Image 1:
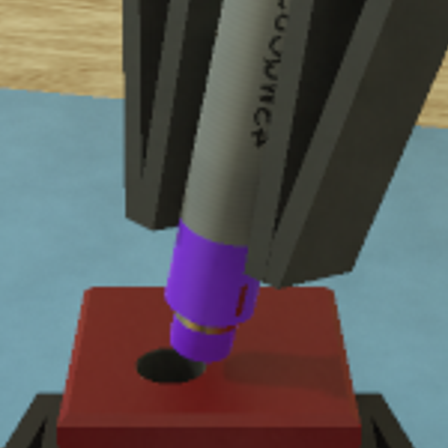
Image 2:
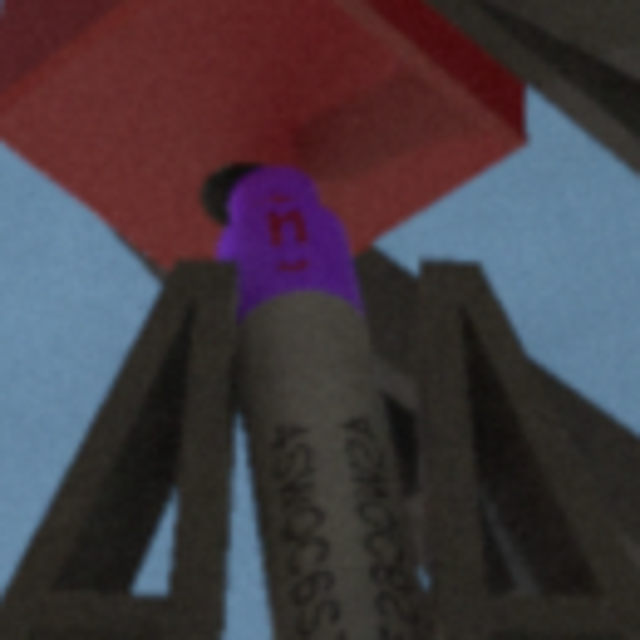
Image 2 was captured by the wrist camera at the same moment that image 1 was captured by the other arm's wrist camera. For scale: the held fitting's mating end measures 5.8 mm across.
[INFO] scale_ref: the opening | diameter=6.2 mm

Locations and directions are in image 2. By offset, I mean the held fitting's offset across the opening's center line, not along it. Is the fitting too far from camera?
No
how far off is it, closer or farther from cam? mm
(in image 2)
closer, 2.1 mm
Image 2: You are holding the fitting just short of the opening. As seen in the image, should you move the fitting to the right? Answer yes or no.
No
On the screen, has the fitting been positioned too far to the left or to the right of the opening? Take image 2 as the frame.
It has been positioned too far to the right.
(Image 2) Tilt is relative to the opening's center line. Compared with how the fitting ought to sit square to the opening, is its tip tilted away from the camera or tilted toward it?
Away from the camera
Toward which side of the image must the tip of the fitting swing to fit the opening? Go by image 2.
Right
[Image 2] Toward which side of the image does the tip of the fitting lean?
Left
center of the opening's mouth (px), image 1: [171, 365]
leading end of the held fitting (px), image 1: [200, 344]
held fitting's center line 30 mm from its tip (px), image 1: [264, 45]
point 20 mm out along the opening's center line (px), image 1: [169, 163]
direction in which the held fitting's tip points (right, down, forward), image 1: [-0.18, 0.92, 0.36]
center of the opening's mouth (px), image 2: [248, 198]
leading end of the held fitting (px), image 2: [273, 200]
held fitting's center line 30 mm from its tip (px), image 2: [341, 572]
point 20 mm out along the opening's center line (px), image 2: [222, 442]
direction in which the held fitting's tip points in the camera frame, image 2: [-0.13, -0.48, 0.87]
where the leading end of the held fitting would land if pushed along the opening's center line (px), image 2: [275, 177]
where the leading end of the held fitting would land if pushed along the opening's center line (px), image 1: [200, 364]
